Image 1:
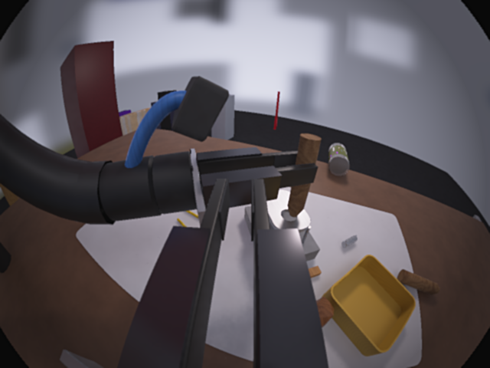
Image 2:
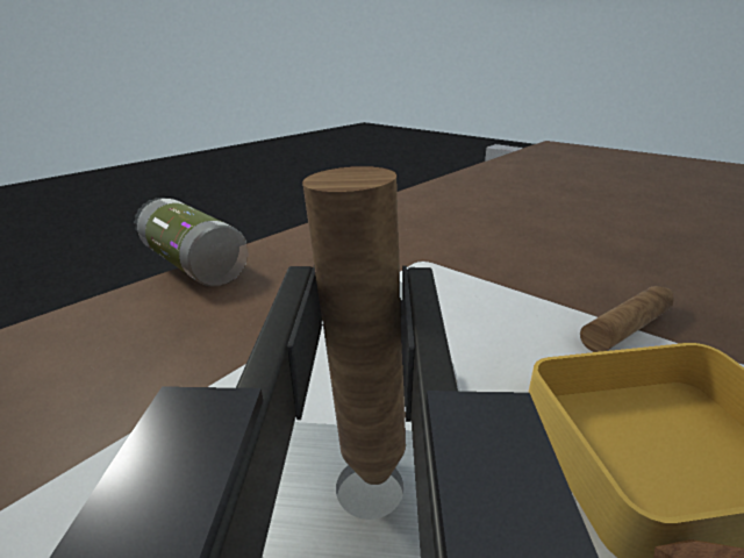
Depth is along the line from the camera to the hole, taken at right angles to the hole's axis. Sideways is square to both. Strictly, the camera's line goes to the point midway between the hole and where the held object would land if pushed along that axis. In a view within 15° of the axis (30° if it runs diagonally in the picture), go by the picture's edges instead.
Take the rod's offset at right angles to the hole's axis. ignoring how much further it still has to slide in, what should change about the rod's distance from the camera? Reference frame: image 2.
make it closer

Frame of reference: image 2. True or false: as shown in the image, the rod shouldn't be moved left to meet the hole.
False

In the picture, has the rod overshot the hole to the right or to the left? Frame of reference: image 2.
It has overshot to the right.

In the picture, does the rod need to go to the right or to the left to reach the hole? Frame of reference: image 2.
It needs to go to the left.

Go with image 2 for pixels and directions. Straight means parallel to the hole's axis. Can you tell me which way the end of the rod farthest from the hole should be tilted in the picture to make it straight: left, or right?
Right
